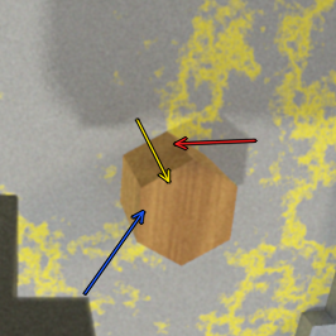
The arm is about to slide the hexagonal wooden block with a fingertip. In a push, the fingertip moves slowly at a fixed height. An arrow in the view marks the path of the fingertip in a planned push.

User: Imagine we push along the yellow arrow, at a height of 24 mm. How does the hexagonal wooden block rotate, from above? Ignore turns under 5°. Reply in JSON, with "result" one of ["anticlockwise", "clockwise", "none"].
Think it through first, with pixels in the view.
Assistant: The push goes from (137, 119) to (168, 181).
In the view, it goes mostly down.
The center of mass is at (174, 195). Projected to the push's height, it's at (177, 200).
The push's line passes through the center of mass.
Pushing down, through the center of mass, slides it with almost no turn.
Answer: {"result": "none"}
